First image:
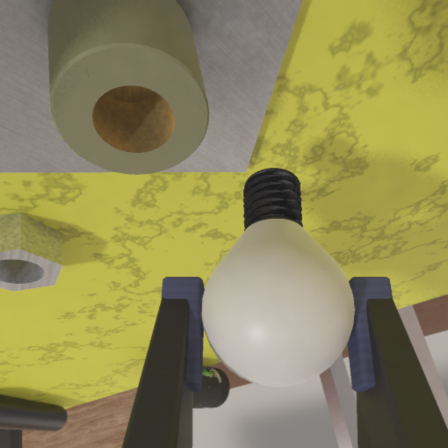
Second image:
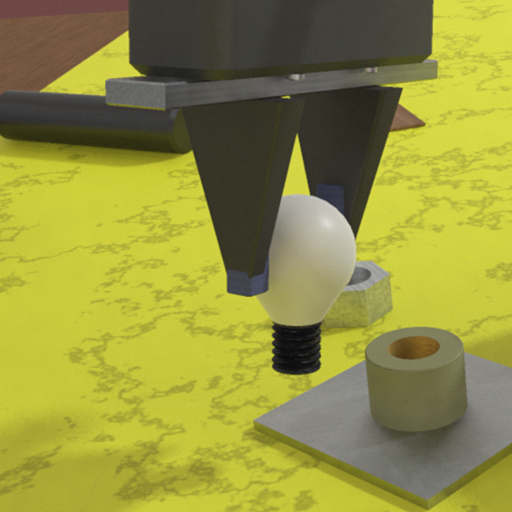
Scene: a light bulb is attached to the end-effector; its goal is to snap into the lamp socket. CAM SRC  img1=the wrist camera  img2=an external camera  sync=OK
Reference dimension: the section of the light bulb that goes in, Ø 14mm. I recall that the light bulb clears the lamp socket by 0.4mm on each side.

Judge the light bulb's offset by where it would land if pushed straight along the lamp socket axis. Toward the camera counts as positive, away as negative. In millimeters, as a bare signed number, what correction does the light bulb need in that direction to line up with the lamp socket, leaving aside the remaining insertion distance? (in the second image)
-10
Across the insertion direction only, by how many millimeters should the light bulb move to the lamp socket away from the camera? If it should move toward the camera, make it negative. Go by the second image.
+10 mm
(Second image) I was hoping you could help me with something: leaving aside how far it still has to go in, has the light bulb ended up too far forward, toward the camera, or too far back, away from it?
forward
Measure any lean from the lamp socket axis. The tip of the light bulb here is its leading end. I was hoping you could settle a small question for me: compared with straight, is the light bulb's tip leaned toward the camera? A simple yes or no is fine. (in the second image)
Yes
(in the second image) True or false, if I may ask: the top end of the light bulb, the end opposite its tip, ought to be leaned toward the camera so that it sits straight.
True
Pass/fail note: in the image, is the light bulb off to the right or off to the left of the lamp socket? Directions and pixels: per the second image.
Off to the left
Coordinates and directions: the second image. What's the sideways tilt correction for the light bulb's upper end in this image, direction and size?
Left, 6.6°
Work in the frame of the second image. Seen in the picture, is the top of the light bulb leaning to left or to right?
right
